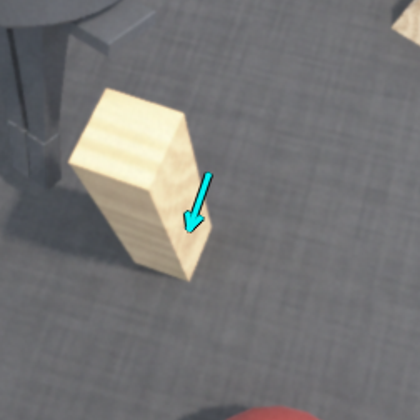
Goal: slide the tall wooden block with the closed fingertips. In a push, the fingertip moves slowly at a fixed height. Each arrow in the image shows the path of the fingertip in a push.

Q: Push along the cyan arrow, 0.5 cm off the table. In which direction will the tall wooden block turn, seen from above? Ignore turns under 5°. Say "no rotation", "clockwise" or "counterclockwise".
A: clockwise
